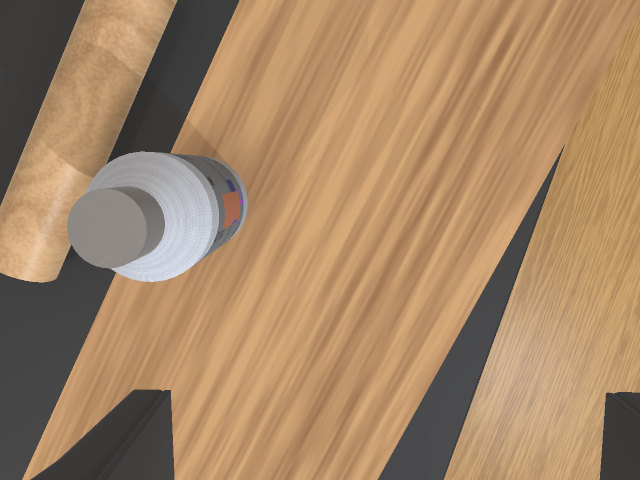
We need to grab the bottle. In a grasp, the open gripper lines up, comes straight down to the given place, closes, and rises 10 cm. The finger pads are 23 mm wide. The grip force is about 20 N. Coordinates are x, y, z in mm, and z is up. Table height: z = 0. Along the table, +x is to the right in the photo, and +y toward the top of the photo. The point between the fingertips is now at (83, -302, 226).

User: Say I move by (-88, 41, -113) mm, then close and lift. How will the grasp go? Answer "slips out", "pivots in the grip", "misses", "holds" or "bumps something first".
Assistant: holds

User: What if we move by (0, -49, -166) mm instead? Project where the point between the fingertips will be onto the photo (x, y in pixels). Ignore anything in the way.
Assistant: (351, 368)

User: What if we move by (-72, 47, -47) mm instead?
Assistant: (100, 188)
